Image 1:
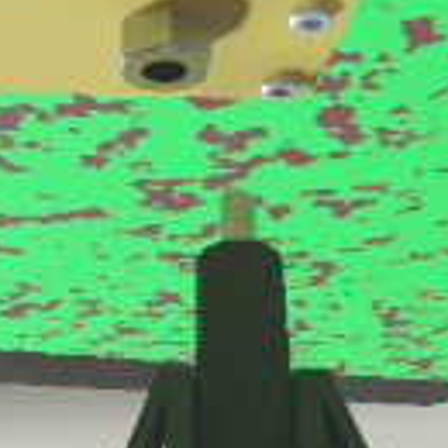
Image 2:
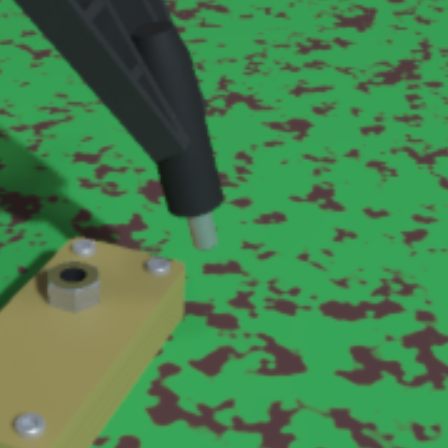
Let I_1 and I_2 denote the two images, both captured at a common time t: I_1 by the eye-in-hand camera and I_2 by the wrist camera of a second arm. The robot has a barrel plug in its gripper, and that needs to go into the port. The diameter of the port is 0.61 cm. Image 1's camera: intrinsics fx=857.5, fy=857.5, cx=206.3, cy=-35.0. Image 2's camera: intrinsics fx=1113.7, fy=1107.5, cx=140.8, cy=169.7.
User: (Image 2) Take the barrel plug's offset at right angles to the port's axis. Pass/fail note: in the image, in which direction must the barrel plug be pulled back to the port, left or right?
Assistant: Left

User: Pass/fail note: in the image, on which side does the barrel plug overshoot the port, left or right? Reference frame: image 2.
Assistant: Right

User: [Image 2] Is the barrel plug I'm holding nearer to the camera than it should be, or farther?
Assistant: It's farther than it should be.

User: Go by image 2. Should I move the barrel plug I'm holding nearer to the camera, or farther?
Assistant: I should move it nearer.

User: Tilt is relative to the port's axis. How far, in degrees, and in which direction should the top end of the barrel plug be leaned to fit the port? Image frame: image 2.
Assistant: 14° to the right
